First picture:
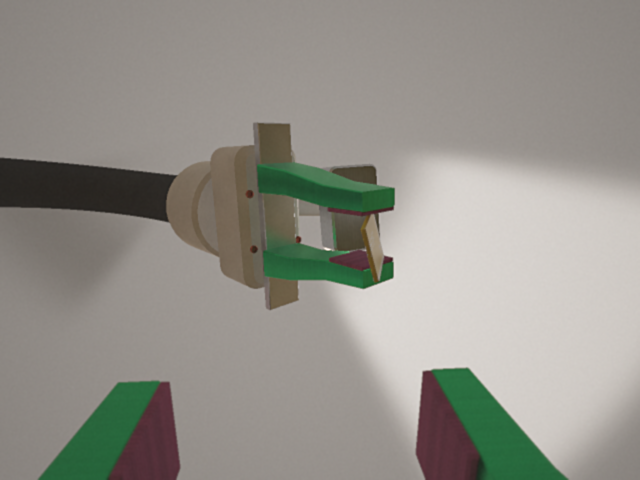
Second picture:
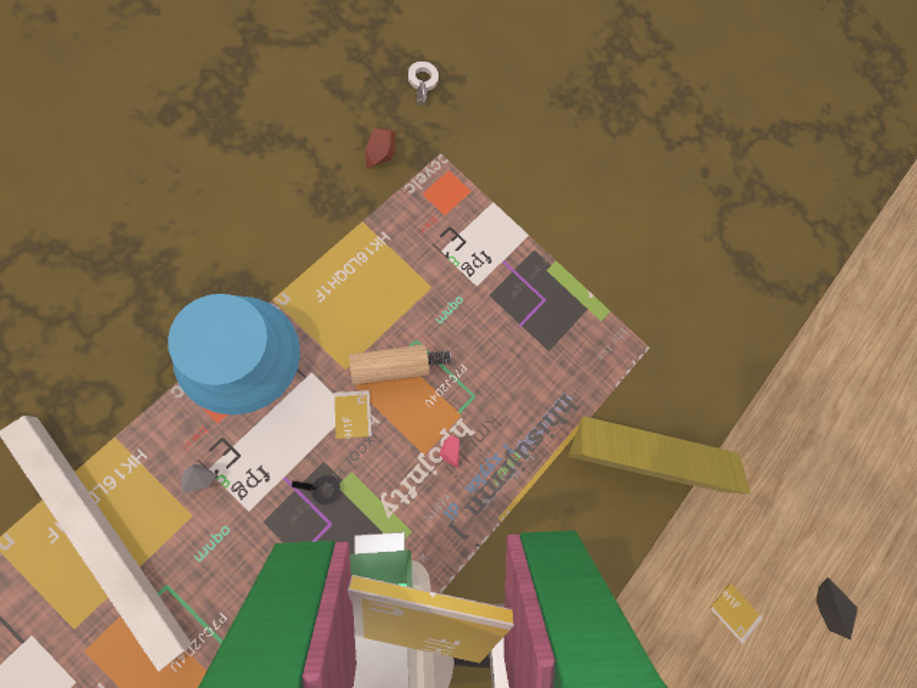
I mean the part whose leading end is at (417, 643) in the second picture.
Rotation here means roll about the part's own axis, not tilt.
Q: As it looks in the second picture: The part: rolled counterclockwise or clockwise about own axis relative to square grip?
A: clockwise

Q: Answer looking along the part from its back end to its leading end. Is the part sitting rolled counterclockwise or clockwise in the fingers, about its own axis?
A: clockwise
